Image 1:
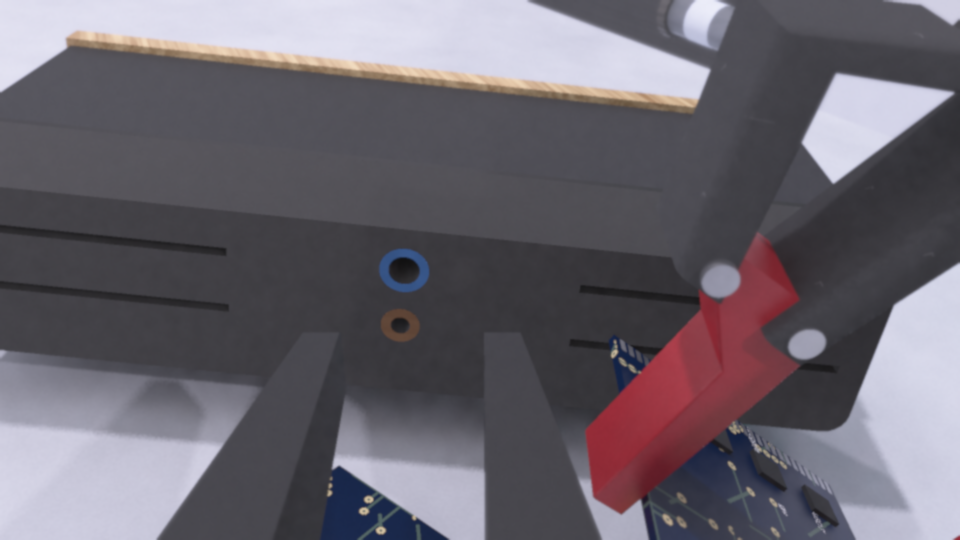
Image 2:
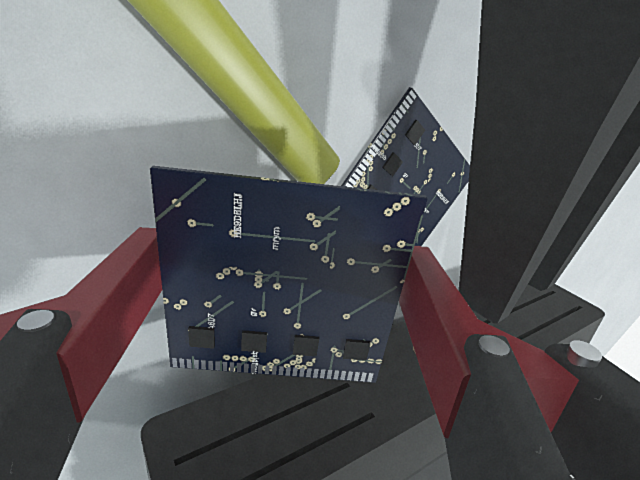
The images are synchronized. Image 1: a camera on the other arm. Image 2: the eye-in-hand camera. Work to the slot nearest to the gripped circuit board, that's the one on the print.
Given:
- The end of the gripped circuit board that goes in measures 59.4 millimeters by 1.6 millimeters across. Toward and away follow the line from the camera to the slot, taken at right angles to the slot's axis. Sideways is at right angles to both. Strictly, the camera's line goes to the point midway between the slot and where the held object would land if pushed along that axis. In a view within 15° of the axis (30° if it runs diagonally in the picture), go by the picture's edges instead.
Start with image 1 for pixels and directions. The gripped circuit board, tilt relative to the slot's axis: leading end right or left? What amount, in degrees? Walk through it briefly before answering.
Leading end at (723, 414)
30 mm back along its center line: (762, 521)
If it were straight, that would be at (760, 527)
The difference has a component of 3.5 px right
At about 6.02 px/mm, that's 3.5 / 6.02 = 0.6 mm
Its tail end leans asin(0.6 / 30) = 1° that way, so its leading end points left
So: Left, 1°

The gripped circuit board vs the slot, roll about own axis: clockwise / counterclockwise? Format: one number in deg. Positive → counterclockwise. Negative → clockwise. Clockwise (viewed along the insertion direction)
-31

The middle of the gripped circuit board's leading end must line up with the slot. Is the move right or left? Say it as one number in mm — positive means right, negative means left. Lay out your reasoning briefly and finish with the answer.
Leading end at (723, 414), slot at (704, 356)
Gap along the axis ≈ 19.9 mm
Pushed straight in, it lands at (704, 356)
Its miss has a component of 0.5 px left
Scale that way ≈ 4.66 px/mm
Offset = 0.5 / 4.66 = 0.1 mm
So: 0.1

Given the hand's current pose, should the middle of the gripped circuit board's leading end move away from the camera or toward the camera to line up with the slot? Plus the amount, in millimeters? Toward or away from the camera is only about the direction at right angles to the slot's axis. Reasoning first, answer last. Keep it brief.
Image 1: leading end at (723, 414), slot at (704, 356)
Image 2: leading end at (275, 373), slot at (272, 418)
Let g be the gap along the axis, d the offset away from image 1's camera, and s the offset to the right in image 1
s ≈ -0.1 mm
In image 1 it looks 12.1 mm out along the axis: 0.61 g + 0.79 d = 12.1
In image 2 it looks 0.0 mm across the axis (right is positive): -0.83 d - 0.56 s = 0.0
Solving: g = 19.7 mm, d = 0.1 mm
So: Toward, 0.1 mm

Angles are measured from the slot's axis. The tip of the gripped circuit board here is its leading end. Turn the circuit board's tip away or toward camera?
toward

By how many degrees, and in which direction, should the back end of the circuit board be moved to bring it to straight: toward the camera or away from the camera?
2°, away from the camera

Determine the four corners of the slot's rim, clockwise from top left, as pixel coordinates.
(572, 339), (837, 365), (834, 373), (571, 346)

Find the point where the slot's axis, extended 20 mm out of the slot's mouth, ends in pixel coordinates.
(724, 414)

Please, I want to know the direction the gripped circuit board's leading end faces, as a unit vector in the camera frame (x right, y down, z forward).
[0.02, -0.46, 0.89]

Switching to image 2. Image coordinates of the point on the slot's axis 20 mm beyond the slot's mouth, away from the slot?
(274, 373)

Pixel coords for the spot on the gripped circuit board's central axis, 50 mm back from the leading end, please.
(288, 222)

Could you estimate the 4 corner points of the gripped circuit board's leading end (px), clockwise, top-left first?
(175, 363), (371, 378), (372, 382), (173, 367)

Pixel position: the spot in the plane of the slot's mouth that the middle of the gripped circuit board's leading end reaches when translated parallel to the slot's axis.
(272, 418)
